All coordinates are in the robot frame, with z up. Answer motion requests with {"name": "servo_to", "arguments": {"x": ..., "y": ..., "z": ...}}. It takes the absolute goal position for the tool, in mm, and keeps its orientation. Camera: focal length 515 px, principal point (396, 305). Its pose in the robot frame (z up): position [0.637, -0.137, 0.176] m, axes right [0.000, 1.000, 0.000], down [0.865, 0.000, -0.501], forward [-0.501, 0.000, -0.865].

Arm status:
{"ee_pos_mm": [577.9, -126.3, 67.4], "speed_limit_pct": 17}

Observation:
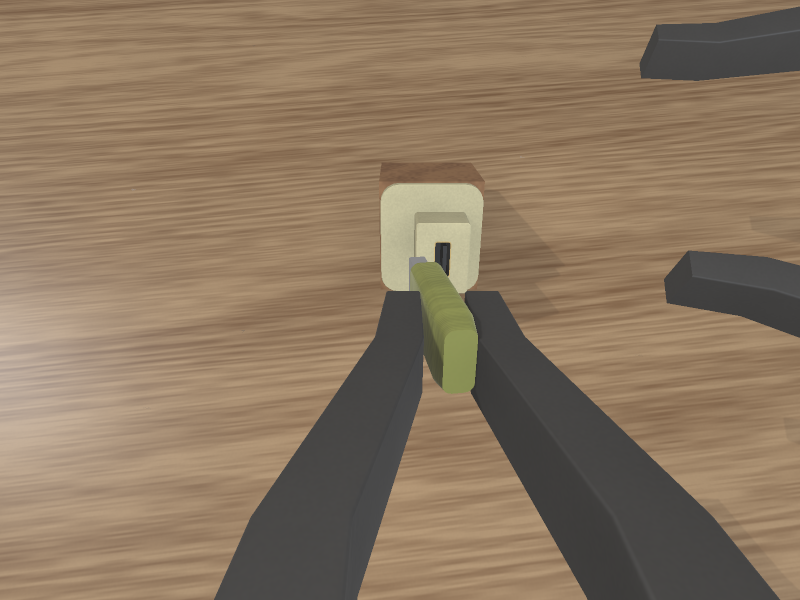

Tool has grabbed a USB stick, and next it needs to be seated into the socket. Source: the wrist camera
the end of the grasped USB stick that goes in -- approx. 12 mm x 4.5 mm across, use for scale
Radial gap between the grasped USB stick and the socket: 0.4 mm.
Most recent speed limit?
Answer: 17%
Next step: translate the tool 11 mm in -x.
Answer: {"name": "servo_to", "arguments": {"x": 566.9, "y": -126.3, "z": 67.4}}
